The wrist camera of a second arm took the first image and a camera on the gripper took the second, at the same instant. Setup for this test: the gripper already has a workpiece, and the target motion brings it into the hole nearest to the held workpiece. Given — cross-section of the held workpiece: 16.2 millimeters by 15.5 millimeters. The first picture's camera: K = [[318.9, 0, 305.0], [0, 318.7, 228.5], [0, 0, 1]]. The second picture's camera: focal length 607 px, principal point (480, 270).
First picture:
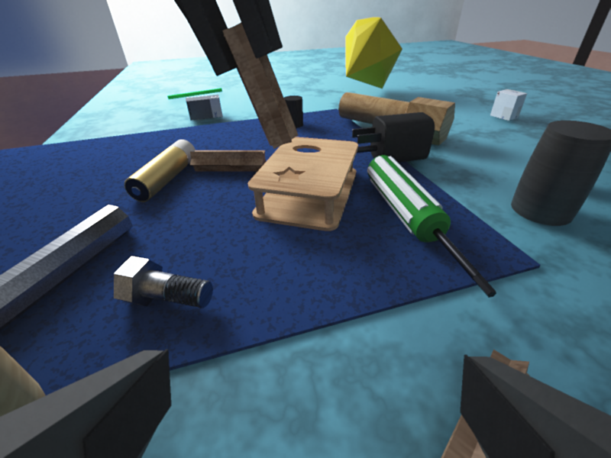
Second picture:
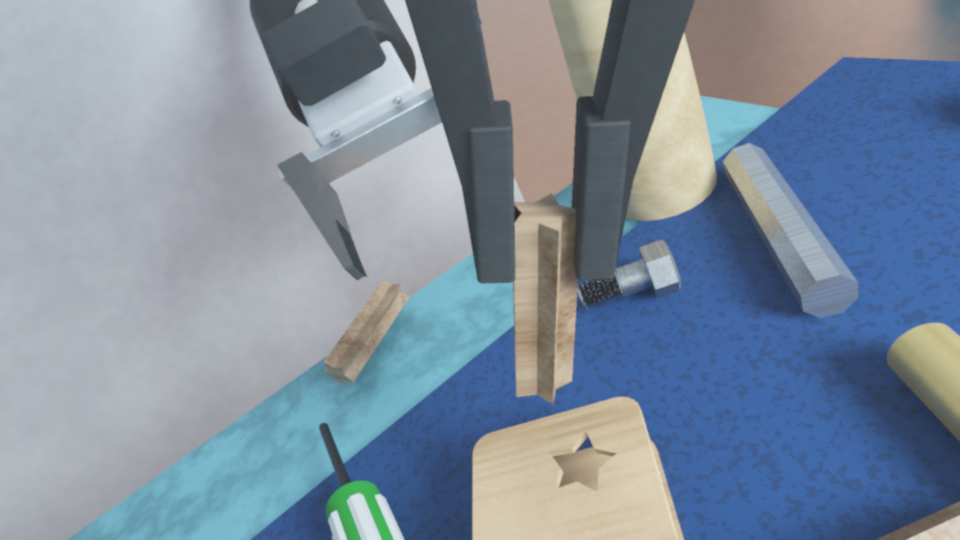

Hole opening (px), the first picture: (289, 174)
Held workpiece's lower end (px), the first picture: (283, 141)
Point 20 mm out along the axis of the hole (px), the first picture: (286, 142)
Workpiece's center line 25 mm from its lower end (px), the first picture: (264, 93)
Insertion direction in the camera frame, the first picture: [0.03, 0.80, 0.60]
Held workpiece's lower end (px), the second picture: (540, 382)
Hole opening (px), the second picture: (580, 462)
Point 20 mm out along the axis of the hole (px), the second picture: (557, 419)
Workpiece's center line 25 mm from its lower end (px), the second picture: (541, 313)
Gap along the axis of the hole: 24 mm
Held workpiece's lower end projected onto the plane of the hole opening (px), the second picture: (568, 434)
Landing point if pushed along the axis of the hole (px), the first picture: (286, 183)
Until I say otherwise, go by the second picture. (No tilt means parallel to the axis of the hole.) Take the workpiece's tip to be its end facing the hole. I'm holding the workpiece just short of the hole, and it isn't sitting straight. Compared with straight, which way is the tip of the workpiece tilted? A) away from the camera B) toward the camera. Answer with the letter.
A
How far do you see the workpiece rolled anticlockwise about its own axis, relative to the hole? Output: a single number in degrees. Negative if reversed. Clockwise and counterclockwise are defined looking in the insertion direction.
-1
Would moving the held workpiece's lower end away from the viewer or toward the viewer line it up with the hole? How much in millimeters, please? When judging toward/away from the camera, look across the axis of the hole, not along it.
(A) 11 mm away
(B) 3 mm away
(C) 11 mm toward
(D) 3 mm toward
C
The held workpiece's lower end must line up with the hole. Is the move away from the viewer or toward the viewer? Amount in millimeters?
11 mm toward
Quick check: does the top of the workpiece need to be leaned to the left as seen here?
Yes.
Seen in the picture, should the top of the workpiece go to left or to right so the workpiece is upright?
left
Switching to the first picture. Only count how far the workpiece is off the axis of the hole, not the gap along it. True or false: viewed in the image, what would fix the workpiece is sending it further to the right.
True
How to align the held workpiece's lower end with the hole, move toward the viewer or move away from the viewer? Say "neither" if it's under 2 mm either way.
Away
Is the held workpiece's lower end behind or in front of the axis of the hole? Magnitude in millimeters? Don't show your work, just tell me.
11 mm in front
